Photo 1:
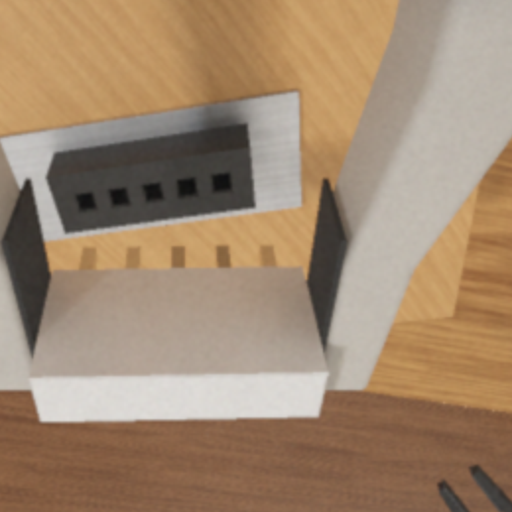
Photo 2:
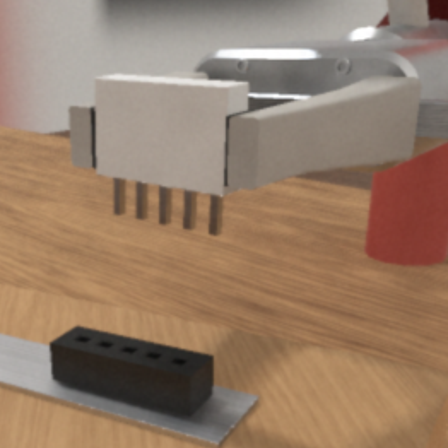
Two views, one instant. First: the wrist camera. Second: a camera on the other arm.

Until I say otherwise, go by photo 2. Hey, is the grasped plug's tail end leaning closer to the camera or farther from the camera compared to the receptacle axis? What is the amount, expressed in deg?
Closer, 0.8 deg
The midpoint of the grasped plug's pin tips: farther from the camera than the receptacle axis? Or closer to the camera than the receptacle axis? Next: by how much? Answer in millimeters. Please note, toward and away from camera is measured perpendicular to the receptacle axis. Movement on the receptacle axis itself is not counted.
Farther, 2 mm
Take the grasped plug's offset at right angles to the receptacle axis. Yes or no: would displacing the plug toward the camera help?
Yes
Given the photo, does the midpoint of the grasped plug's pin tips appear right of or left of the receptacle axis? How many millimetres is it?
Right, 10 mm
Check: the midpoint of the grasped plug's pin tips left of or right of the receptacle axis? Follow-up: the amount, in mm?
Right, 10 mm
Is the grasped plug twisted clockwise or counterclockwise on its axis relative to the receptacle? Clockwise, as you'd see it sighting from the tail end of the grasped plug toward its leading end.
Clockwise
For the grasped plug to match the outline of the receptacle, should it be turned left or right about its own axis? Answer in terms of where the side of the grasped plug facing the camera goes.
Right
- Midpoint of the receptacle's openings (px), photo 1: (152,193)
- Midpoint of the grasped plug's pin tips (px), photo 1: (178,251)
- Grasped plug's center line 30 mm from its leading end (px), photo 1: (179,364)
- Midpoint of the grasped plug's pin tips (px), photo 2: (164,223)
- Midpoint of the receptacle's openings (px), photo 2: (129,348)
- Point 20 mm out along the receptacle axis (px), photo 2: (127,284)
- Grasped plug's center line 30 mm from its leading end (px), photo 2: (167,109)
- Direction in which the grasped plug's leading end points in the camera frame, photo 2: [0.02, 0.91, 0.42]
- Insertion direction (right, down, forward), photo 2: [0.05, 0.91, 0.41]
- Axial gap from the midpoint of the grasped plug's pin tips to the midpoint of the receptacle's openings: 36 mm
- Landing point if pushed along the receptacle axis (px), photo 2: (165,345)
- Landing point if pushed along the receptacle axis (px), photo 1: (181,158)
